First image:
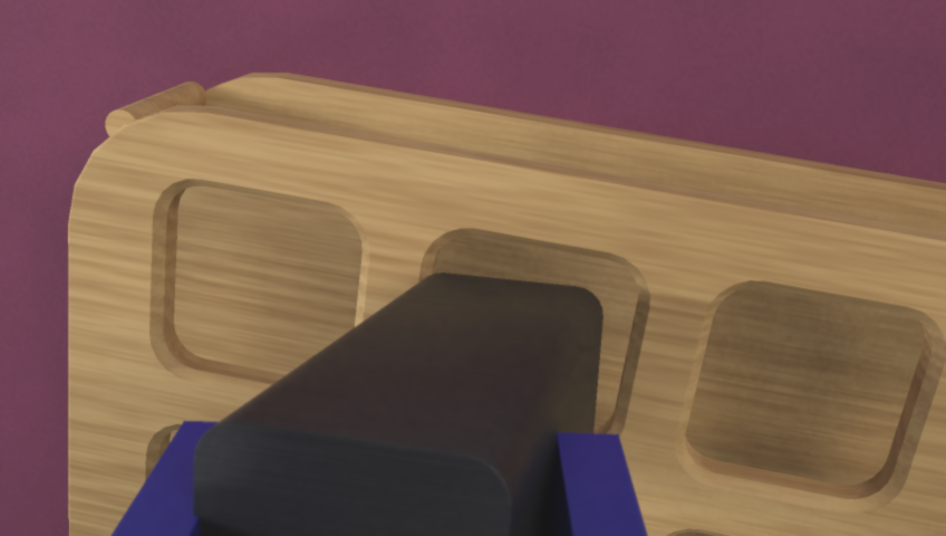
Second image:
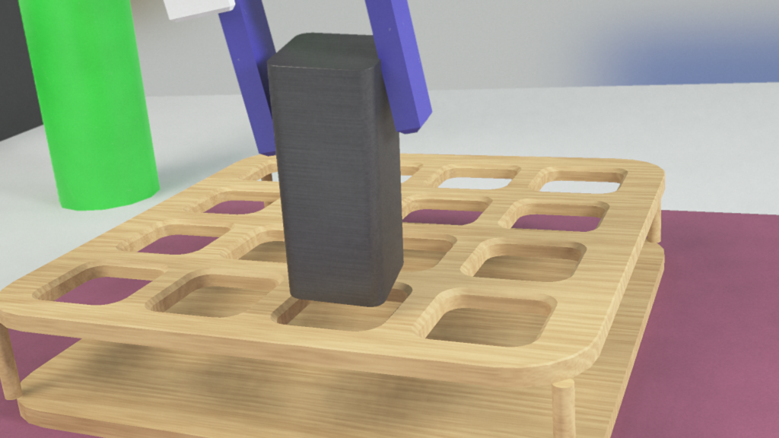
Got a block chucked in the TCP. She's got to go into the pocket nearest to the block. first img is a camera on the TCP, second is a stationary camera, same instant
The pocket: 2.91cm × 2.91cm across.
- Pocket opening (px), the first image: (523, 347)
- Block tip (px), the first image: (503, 371)
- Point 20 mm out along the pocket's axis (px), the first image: (506, 412)
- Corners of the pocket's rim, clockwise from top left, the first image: (435, 231), (646, 270), (607, 456), (411, 417)
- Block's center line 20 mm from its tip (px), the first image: (469, 419)
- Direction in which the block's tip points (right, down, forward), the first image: [0.23, -0.18, 0.96]
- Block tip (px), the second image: (348, 277)
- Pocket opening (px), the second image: (342, 302)
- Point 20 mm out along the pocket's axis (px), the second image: (335, 231)
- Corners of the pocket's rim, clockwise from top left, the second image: (268, 320), (317, 277), (413, 285), (372, 330)
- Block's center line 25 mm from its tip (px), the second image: (342, 192)
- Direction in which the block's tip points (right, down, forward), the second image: [0.04, 0.88, 0.47]
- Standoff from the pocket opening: 0.7 cm
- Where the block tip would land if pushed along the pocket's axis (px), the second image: (350, 301)
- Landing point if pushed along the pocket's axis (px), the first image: (509, 350)

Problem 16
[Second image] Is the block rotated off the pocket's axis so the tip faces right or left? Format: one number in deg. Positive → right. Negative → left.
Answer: -2

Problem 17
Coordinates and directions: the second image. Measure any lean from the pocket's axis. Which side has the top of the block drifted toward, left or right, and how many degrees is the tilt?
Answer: Right, 2°

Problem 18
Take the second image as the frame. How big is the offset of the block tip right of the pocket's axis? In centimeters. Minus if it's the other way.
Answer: 0.2

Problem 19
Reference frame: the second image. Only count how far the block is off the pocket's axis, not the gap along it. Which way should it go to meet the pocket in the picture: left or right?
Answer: Left

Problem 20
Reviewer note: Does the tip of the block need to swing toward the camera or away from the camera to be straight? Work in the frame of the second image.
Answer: The tip needs to swing 10° toward the camera.

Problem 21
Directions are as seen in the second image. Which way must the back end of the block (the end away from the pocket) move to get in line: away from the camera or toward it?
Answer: Away from the camera

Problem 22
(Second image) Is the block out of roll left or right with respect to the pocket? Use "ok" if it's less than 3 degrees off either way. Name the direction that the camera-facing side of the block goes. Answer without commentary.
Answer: Right

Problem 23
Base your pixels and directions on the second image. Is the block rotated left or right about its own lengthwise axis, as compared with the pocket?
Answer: Right

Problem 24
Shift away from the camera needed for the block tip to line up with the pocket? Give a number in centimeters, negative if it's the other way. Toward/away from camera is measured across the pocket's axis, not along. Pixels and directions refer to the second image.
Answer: 0.0

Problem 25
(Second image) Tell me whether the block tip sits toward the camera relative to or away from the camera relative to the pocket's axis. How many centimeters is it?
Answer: 0.0 cm
